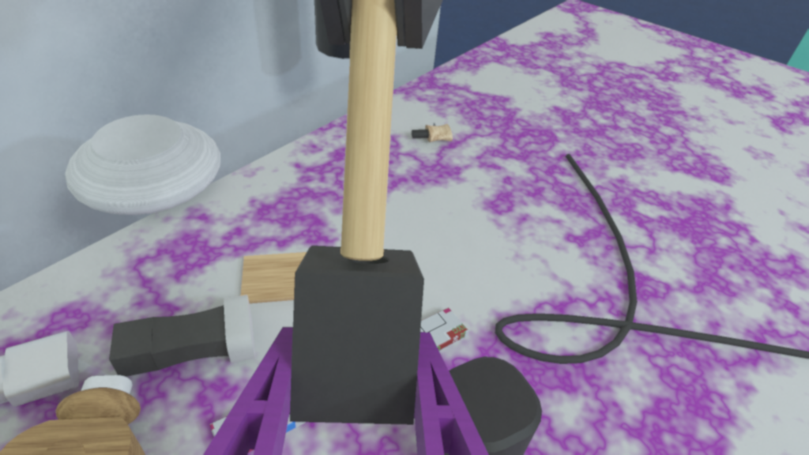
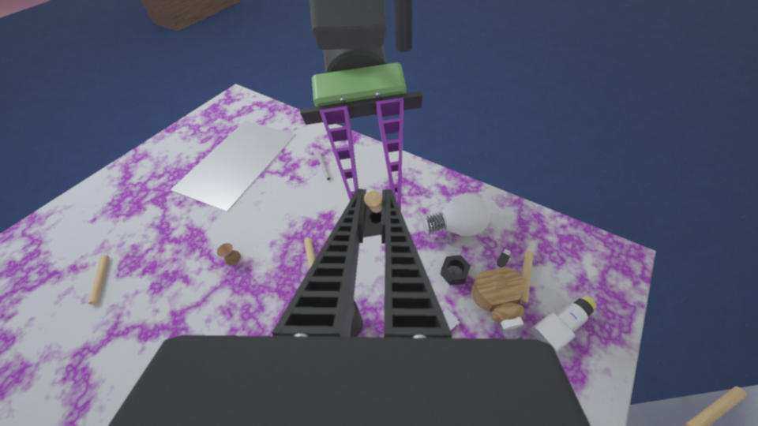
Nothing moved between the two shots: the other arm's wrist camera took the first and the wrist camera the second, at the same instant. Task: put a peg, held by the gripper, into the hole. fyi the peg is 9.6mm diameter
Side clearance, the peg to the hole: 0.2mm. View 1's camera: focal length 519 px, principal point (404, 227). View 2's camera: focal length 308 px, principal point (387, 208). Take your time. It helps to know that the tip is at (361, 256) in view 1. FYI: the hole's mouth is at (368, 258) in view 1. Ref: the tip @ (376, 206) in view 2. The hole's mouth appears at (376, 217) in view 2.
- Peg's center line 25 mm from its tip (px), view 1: (367, 144)
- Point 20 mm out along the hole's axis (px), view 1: (373, 176)
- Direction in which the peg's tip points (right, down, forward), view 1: [-0.07, 0.99, 0.15]
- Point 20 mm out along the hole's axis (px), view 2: (375, 216)
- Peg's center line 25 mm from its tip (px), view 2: (375, 204)
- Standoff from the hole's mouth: 2.3 mm
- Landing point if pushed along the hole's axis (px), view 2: (376, 206)
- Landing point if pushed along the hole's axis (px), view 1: (361, 266)
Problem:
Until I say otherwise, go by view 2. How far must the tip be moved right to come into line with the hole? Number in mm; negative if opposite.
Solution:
-0.3
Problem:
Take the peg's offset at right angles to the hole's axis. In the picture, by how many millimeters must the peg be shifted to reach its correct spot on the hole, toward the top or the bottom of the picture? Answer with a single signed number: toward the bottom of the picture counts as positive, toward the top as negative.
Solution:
+8.3 mm
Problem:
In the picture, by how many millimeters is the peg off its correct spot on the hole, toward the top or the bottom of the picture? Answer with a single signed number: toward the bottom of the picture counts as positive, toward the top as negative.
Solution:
-8.3 mm
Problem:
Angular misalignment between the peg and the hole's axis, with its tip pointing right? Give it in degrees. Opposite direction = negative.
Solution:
-0.1
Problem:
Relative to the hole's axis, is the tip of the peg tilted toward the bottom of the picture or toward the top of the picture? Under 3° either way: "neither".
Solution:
neither
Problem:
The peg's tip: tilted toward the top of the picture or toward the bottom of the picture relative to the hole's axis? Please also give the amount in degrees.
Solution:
0.1° up
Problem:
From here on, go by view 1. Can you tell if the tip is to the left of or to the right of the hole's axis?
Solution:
Left
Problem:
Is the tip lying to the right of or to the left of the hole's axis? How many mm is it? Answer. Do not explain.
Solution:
1.5 mm left
